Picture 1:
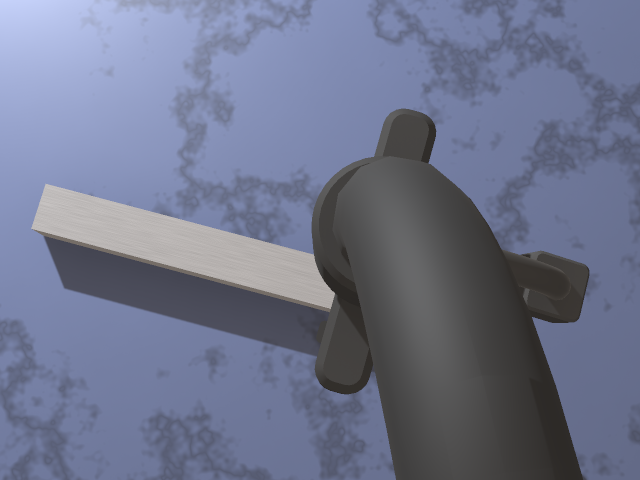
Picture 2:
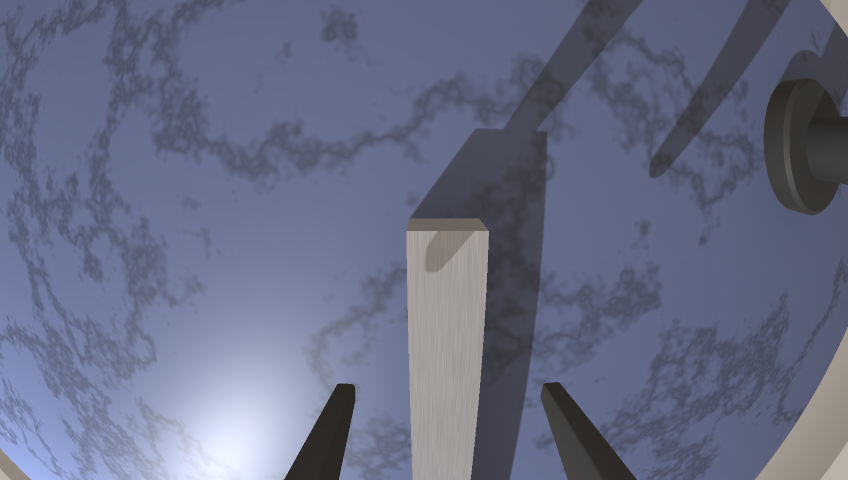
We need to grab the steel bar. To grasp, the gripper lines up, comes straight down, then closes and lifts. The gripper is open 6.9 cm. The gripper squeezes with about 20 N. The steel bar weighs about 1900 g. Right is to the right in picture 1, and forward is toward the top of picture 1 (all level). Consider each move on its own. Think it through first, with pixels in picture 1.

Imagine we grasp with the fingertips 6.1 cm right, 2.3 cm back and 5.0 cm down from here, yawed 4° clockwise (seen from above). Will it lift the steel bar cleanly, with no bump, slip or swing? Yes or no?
Open fingertips: (435, 378) and (468, 281)
Their height above the table: 0.6 cm
Way in: clear.
Between the pads: nothing. They close 0.6 cm to the side of it.
Answer: No

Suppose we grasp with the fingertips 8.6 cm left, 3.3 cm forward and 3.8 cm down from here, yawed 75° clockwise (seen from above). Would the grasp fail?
Open fingertips: (181, 244) and (283, 245)
Their height above the table: 1.7 cm
Way in: a finger hits the steel bar at (177, 236).
Answer: Yes.
